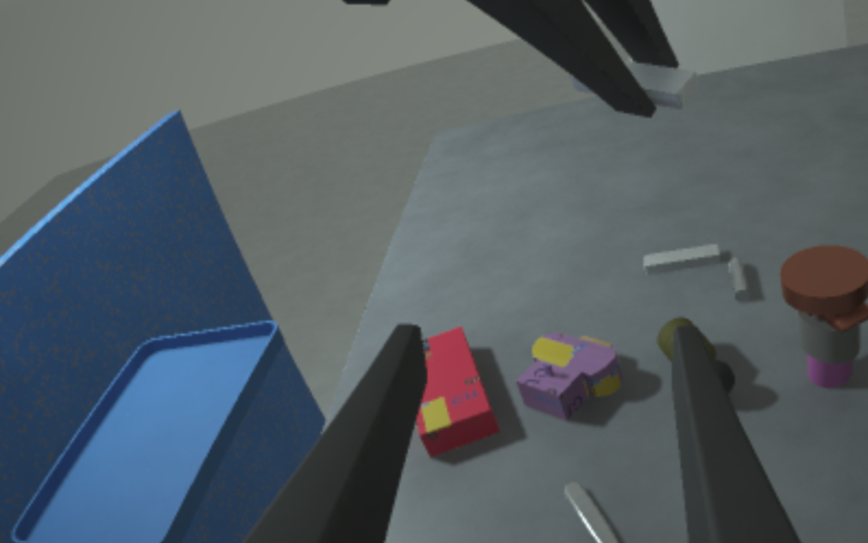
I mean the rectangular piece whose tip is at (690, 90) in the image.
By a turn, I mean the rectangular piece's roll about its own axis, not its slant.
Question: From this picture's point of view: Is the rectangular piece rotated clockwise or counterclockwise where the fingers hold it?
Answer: clockwise

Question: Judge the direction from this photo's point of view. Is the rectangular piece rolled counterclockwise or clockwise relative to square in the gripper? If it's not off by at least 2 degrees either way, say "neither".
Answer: clockwise
